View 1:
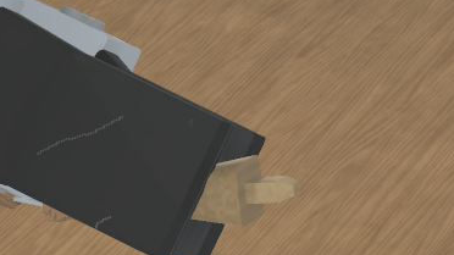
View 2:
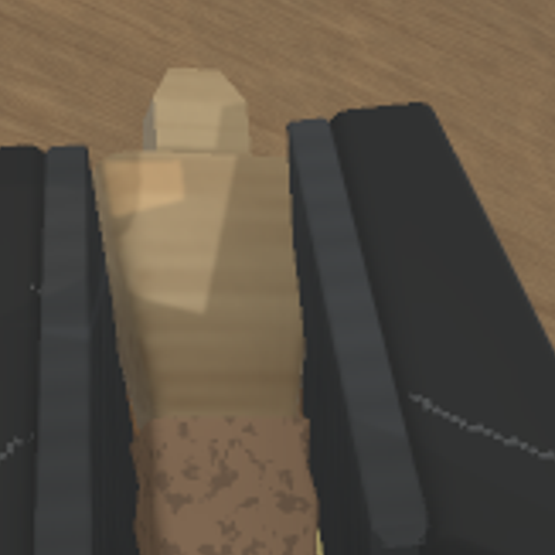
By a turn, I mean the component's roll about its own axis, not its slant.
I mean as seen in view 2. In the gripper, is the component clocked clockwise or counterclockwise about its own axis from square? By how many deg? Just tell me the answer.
16° clockwise
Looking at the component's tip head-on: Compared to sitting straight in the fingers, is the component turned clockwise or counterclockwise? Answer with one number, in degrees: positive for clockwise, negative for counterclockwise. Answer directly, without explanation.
-16
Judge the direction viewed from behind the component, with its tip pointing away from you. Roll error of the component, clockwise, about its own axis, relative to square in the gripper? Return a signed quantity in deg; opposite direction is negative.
16
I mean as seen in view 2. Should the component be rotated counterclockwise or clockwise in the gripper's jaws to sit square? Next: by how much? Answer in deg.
16° counterclockwise
